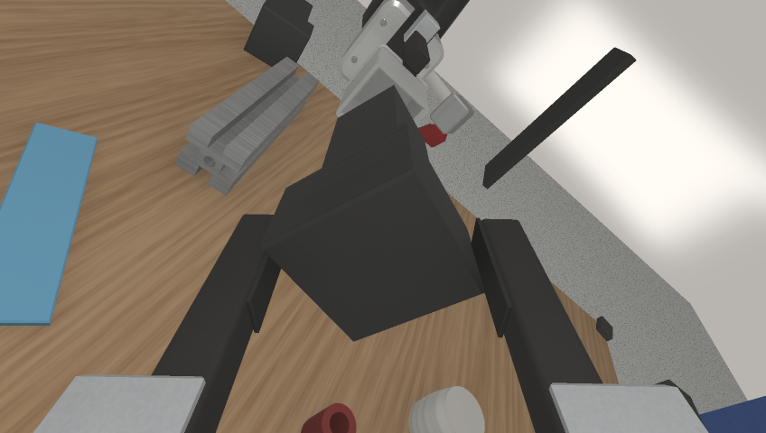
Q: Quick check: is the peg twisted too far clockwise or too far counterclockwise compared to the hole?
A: clockwise

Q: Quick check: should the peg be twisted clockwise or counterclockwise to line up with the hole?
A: counterclockwise

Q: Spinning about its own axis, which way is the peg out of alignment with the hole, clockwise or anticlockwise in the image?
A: It's out clockwise.

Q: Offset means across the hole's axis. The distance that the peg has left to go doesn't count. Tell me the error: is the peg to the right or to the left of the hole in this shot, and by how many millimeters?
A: To the right, 1.1 millimeters

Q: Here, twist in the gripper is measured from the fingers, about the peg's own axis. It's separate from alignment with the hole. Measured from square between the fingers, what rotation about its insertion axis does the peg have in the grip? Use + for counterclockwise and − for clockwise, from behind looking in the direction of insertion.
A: 31°

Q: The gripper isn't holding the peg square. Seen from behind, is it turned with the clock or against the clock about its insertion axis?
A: It's turned against the clock.

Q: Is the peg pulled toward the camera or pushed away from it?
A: pulled

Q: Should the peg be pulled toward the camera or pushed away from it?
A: pushed

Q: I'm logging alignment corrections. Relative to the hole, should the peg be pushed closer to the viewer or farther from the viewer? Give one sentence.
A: It should be pushed farther from the viewer.

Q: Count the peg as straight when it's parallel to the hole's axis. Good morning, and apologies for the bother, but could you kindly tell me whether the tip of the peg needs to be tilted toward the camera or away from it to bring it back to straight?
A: Toward

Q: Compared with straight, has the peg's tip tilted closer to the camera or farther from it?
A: Farther from the camera.

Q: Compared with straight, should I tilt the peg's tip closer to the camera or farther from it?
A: Closer to the camera.

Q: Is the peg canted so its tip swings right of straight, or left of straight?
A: Left
